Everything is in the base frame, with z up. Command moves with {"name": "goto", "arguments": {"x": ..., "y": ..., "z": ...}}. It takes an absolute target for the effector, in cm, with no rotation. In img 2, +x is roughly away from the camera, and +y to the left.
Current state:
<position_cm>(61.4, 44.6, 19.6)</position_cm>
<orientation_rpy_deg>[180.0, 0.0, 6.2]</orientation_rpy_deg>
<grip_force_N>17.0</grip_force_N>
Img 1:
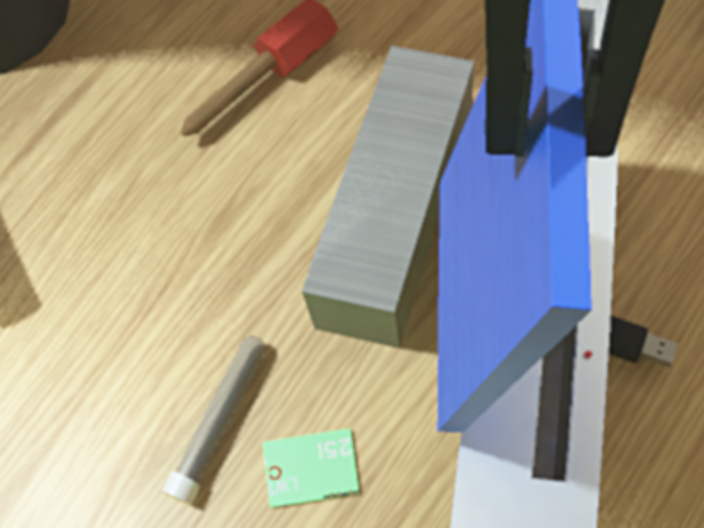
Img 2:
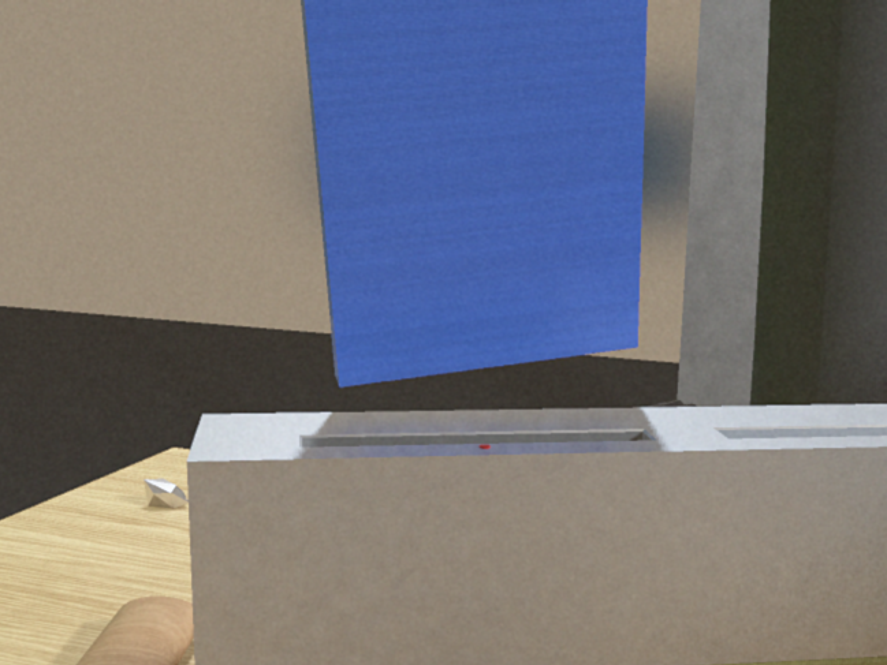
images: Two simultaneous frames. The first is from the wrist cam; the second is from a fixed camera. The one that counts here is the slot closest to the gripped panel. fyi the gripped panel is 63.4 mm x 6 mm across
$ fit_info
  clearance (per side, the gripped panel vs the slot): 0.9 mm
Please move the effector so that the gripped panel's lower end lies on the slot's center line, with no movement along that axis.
{"name": "goto", "arguments": {"x": 58.7, "y": 45.2, "z": 19.6}}
